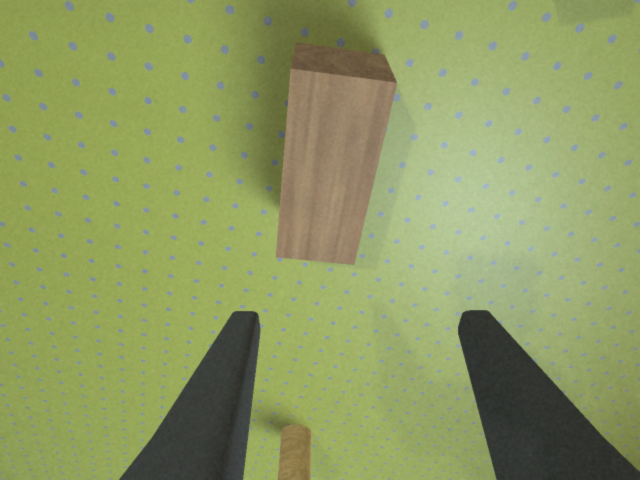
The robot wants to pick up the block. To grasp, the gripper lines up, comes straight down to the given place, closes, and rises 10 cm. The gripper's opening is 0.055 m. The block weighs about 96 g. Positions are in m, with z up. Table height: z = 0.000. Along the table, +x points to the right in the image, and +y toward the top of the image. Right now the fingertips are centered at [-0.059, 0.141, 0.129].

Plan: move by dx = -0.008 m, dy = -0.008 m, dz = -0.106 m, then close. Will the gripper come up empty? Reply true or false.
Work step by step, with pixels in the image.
Open fingertips: [269, 164] and [382, 163]
Their height above the table: 0.023 m
Way in: clear.
The fingers overlap it by 0.018 m from their tips.
Width at the pads: 0.042 m
Once gripped, the pads press on it about 5° from head-on.
Weight: about 96 g
Center of mass: [327, 161], 0.001 m horizontally from the middle of where it's gripped
The pads can hold that.
Answer: false

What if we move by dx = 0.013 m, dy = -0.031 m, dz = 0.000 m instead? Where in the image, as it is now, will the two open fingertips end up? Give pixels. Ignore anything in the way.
[307, 386] and [478, 385]

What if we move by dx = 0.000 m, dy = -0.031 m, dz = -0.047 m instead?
[279, 282] and [413, 282]

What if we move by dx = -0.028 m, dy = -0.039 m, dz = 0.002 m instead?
[184, 407] and [351, 406]
